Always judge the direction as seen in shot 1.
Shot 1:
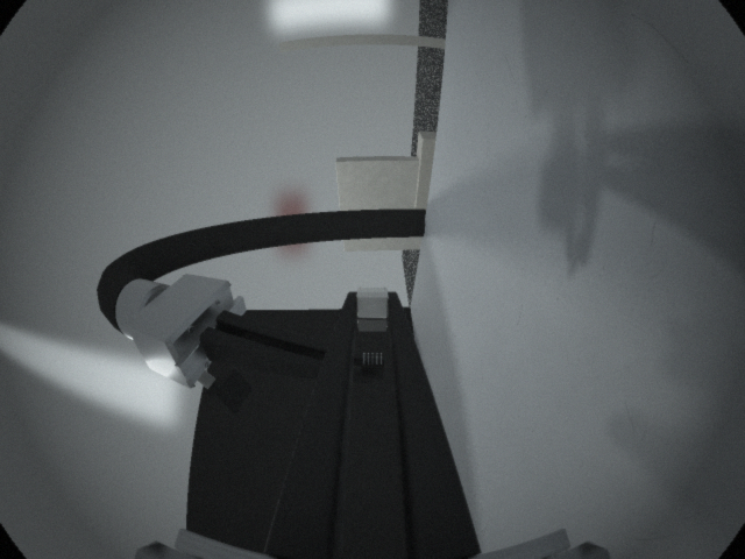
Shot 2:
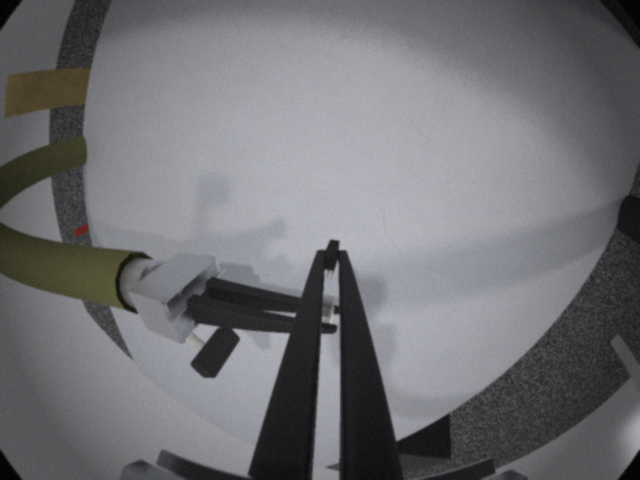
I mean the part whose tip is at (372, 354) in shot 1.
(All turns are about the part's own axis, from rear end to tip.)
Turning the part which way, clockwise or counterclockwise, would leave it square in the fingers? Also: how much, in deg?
clockwise, 10 degrees
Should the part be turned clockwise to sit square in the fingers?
yes
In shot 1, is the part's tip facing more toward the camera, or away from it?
toward
